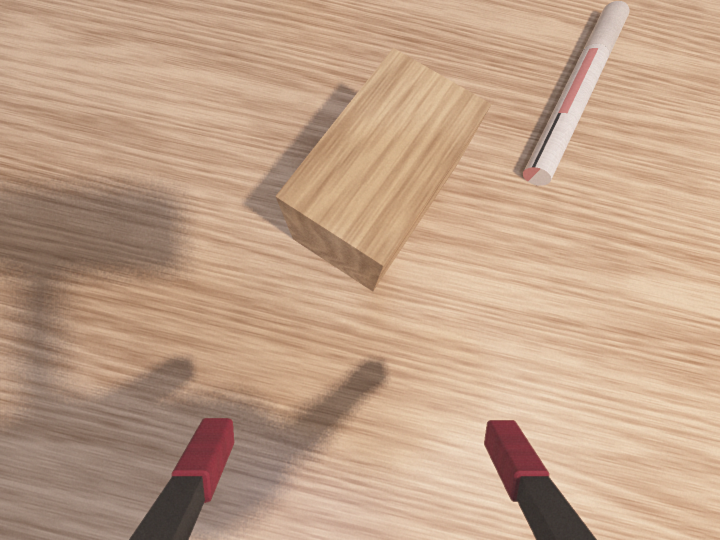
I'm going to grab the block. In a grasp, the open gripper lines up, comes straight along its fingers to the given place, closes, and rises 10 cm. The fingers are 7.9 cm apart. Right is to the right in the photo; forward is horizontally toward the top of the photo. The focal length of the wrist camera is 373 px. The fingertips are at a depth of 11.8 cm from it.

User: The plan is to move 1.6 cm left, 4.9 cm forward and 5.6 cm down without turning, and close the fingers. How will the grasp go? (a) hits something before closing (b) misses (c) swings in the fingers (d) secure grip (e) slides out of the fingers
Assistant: b

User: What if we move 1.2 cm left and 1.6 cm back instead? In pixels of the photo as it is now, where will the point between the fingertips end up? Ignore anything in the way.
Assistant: [321, 488]

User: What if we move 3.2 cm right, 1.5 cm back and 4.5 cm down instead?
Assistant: [431, 451]

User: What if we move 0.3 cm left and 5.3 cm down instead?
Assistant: [348, 411]

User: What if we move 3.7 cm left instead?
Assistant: [241, 432]
